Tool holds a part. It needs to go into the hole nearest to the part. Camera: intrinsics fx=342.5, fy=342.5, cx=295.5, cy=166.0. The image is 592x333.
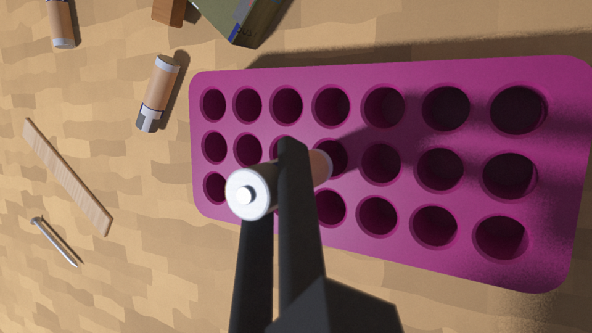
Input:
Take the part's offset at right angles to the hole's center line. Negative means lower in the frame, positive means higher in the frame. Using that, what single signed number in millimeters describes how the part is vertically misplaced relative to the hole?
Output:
-1.2 mm
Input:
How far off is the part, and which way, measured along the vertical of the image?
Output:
1.2 mm toward the bottom
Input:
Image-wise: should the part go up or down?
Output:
Up
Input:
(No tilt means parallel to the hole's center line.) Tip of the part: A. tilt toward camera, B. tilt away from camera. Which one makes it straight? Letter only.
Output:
A
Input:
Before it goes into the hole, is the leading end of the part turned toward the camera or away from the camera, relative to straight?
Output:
away
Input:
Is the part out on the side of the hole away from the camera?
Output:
Yes
